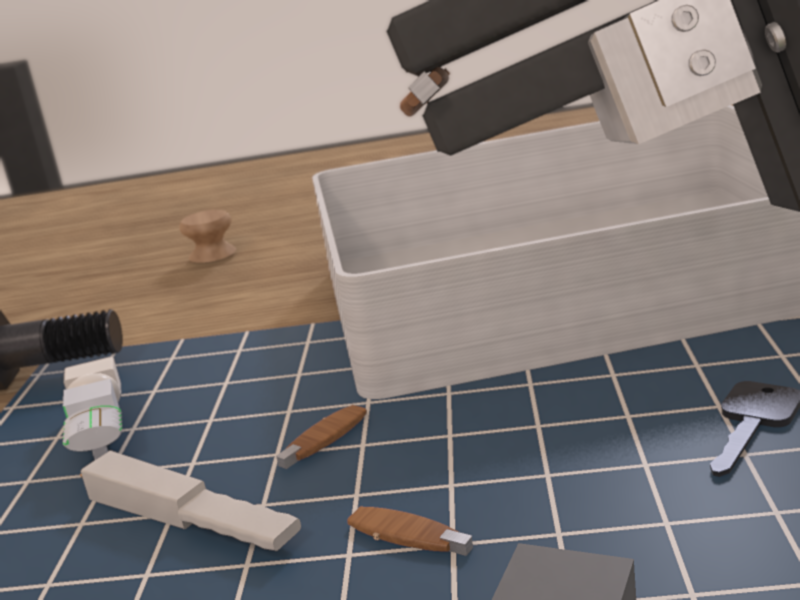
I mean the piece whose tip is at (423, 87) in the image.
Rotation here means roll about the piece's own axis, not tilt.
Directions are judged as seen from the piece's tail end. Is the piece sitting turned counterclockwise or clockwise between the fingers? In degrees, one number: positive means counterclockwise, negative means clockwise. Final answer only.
-20
